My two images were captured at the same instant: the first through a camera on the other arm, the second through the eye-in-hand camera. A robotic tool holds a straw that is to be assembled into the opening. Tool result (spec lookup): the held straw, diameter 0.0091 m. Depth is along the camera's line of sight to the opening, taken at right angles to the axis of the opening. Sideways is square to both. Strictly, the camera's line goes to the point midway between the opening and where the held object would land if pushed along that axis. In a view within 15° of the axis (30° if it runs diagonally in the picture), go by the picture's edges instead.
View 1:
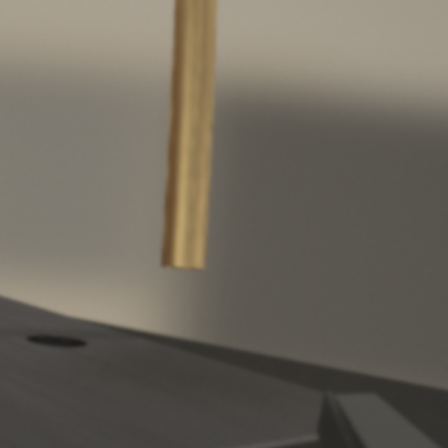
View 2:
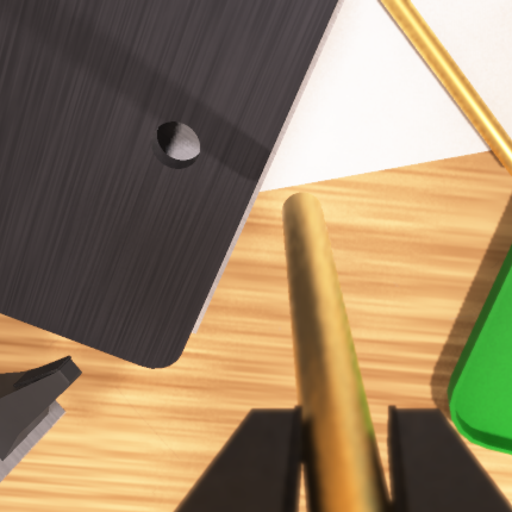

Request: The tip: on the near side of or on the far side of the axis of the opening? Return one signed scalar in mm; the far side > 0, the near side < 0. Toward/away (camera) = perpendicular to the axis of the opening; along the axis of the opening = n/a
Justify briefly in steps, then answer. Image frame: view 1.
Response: View 1: tip at (182, 267), opening at (56, 341)
View 2: tip at (302, 212), opening at (175, 145)
Let g be the gap along the axis, d the offset away from view 1's camera, and s the offset to the right in view 1
s ≈ 22.6 mm
In view 1 it looks 17.0 mm out along the axis: 0.98 g + 0.17 d - 0.01 s = 17.0
In view 2 it looks -2.2 mm out along the axis: 0.36 g - 0.81 d + 0.46 s = -2.2
Solving: g = 13.8 mm, d = 21.7 mm
Answer: 21.7
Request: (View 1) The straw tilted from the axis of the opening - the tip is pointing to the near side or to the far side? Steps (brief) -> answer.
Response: If it were straight, the straw would be seen about 86° from end-on
It's seen about 93° from end-on
Its tail end leans 93 - 86 = 7° to the far side, so its tip points to the near side
Answer: Near side
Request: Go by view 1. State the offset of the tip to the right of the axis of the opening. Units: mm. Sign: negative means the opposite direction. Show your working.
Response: Tip at (182, 267), opening at (56, 341)
Gap along the axis ≈ 13.7 mm
Pushed straight in, it lands at (175, 334)
Its miss has a component of 117.4 px right
Scale that way ≈ 5.2 px/mm
Offset = 117.4 / 5.2 = 22.6 mm
Answer: 22.6
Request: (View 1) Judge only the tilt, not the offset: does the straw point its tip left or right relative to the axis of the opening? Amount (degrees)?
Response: Right, 2 degrees
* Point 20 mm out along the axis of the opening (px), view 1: (66, 230)
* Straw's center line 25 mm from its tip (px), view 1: (189, 146)
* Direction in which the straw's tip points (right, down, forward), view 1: [-0.07, 1.00, 0.01]
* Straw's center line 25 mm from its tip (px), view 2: (308, 251)
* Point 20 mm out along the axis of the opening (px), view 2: (158, 175)
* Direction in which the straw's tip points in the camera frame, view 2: [-0.10, -0.43, 0.90]
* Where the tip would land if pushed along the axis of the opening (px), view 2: (304, 189)
